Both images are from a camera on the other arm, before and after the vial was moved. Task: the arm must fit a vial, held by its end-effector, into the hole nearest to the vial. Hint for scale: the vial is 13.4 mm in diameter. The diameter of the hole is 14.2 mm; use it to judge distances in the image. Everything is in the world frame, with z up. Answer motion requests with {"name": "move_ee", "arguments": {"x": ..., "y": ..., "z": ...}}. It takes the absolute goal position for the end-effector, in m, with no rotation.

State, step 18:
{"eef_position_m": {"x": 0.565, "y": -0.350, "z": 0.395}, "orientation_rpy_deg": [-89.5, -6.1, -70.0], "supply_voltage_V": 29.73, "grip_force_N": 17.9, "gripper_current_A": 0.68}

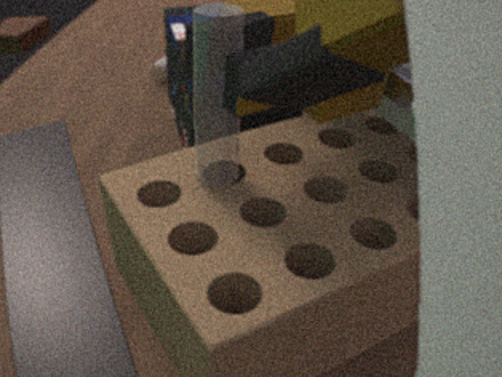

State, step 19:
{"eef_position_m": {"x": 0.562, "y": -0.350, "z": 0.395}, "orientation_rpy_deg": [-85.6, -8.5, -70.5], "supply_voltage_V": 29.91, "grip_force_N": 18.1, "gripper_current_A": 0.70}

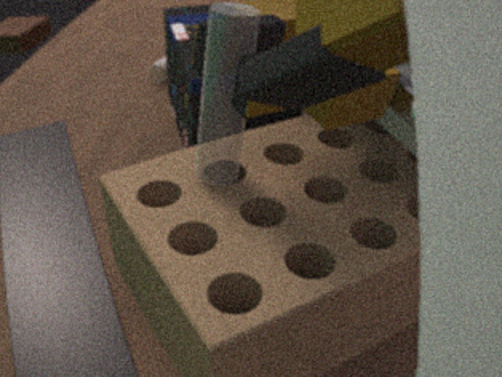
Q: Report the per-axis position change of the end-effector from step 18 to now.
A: {"x": -0.003, "y": 0.000, "z": 0.000}
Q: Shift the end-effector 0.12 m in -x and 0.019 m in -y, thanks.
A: {"name": "move_ee", "arguments": {"x": 0.442, "y": -0.369, "z": 0.395}}
